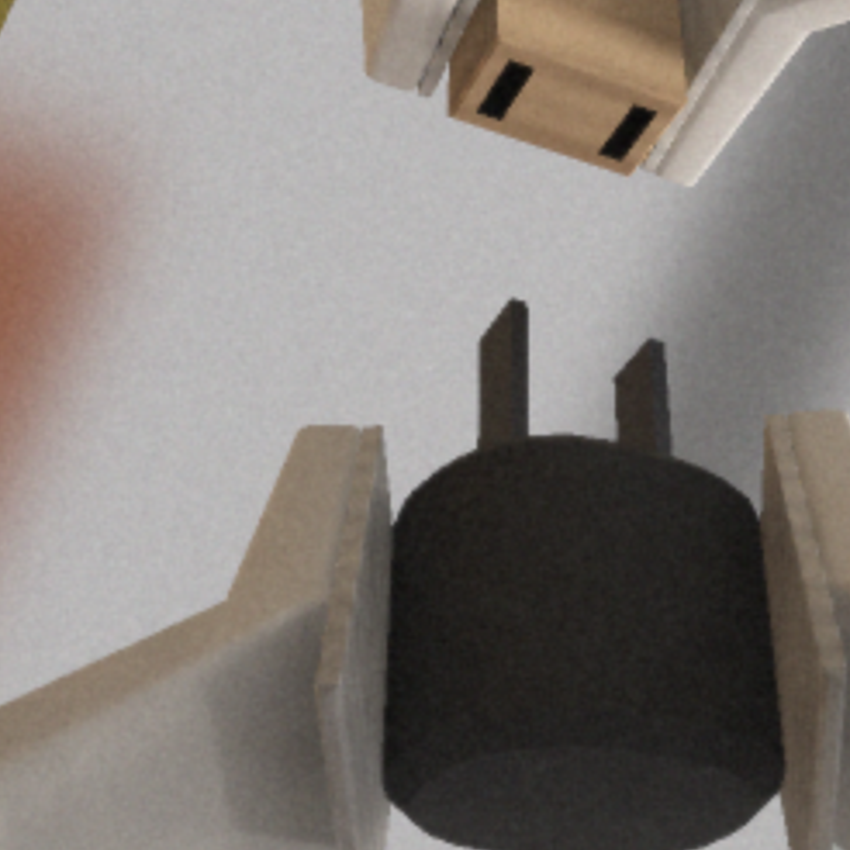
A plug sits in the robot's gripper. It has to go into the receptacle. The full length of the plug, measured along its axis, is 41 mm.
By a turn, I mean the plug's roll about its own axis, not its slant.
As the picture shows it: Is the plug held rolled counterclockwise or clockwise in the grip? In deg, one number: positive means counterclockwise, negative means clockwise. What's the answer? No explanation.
-28

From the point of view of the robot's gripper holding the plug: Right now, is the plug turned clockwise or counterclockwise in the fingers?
Clockwise

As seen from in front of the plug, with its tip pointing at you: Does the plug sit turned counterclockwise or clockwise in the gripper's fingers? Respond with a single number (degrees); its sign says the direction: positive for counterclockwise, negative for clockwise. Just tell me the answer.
28
